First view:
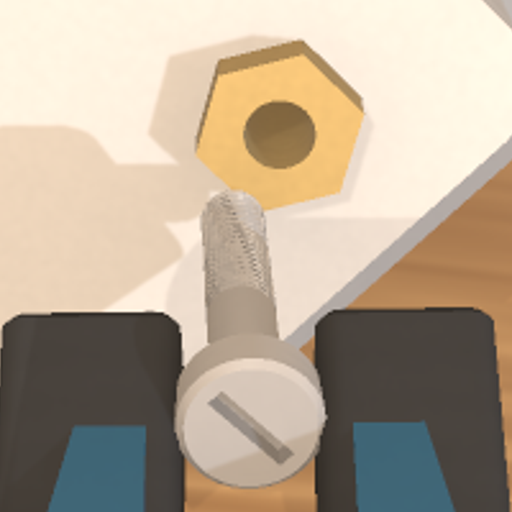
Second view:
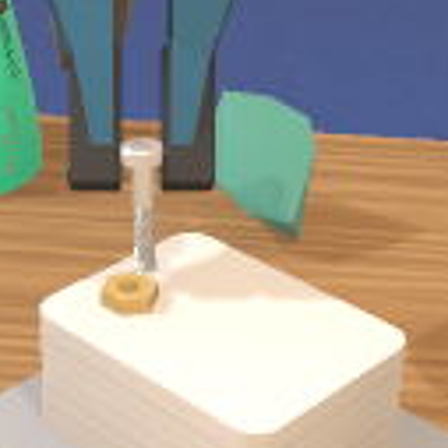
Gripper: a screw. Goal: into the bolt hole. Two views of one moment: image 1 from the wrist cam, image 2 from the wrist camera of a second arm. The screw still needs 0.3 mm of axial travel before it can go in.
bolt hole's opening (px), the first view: (279, 135)
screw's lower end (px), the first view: (232, 217)
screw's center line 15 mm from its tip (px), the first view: (243, 336)
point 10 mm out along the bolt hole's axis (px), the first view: (283, 195)
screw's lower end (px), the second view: (145, 269)
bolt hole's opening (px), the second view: (129, 286)
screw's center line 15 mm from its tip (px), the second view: (143, 194)
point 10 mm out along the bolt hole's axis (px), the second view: (129, 237)
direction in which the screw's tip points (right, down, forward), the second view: [0.02, 0.90, 0.43]
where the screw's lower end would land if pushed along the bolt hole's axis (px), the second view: (145, 270)
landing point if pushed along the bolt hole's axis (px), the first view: (232, 216)
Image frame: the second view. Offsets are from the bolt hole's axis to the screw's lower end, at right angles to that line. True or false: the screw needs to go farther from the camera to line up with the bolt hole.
False
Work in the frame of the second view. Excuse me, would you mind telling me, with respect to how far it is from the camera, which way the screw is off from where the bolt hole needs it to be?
Too far from the camera
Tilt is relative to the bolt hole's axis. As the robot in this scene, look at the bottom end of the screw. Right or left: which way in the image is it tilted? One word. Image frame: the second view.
right
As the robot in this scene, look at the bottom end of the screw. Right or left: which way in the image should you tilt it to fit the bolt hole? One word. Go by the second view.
left
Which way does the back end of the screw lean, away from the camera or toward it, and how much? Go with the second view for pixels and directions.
Away from the camera, 3.3 degrees.
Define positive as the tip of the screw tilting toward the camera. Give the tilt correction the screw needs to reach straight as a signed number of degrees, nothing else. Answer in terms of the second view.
-3.3
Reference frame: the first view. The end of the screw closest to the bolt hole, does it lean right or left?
It leans left.
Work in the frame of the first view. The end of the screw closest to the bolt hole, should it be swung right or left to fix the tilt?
It should be swung right.
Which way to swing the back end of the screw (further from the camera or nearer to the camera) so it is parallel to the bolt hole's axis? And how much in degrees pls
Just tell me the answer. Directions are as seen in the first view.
3.4° nearer
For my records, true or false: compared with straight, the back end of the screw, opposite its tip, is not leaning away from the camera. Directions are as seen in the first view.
False
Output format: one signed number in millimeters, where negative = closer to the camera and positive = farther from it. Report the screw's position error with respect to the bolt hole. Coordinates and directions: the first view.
5
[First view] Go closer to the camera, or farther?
Closer.
